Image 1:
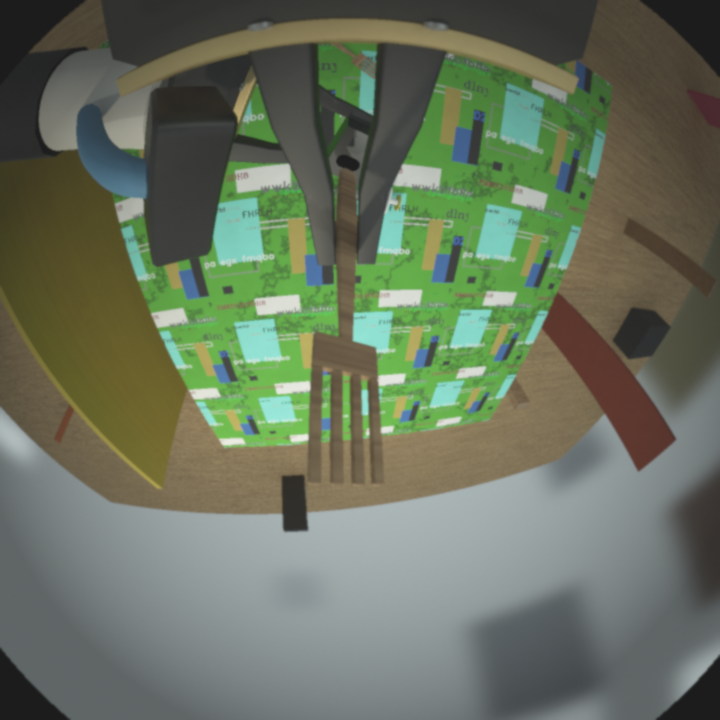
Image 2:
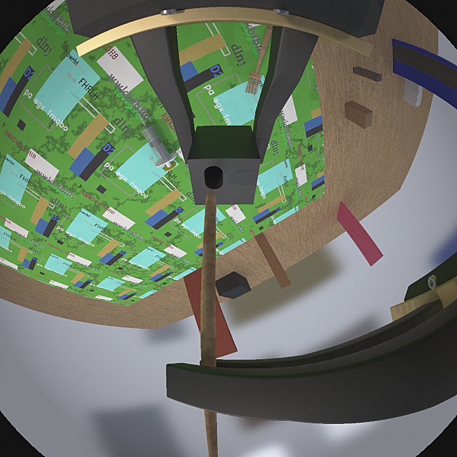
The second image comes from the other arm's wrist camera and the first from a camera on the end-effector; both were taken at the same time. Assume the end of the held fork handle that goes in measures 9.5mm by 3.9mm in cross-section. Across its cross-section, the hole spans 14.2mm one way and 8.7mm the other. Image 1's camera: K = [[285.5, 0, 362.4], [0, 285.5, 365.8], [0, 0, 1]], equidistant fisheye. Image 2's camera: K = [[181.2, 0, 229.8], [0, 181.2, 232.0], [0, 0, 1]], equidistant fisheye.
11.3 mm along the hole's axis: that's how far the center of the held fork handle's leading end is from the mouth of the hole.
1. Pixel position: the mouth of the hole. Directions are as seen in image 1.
(348, 163)
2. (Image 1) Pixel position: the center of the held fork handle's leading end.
(347, 171)
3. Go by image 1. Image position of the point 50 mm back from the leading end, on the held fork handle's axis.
(346, 218)
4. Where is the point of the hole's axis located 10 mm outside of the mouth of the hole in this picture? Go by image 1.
(347, 169)
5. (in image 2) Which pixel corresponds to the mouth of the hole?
(213, 178)
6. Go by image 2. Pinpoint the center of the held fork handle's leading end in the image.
(211, 195)
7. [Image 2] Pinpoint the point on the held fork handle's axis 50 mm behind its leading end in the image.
(208, 322)
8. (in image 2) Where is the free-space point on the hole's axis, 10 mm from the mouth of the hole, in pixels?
(212, 192)
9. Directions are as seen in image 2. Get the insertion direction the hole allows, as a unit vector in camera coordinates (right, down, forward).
[-0.03, -0.83, 0.55]
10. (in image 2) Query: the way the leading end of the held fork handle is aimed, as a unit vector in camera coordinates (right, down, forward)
[-0.03, -0.83, 0.55]
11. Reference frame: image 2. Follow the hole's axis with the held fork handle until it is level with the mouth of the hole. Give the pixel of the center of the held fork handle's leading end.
(212, 178)
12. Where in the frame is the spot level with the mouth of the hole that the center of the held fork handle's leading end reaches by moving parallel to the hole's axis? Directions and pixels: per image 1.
(347, 163)
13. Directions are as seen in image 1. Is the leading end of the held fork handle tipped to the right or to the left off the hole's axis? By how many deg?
0 deg
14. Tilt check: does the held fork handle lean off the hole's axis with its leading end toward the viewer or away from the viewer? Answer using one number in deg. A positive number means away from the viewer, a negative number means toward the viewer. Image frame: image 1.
0
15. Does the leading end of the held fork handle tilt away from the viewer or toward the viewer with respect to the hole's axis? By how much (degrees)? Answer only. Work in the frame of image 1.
0 deg
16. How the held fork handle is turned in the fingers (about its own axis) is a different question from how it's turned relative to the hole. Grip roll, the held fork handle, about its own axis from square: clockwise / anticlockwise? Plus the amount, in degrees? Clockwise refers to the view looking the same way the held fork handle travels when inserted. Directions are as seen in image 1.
clockwise, 28 deg
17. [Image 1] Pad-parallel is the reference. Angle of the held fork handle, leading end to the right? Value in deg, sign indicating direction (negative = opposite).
+1
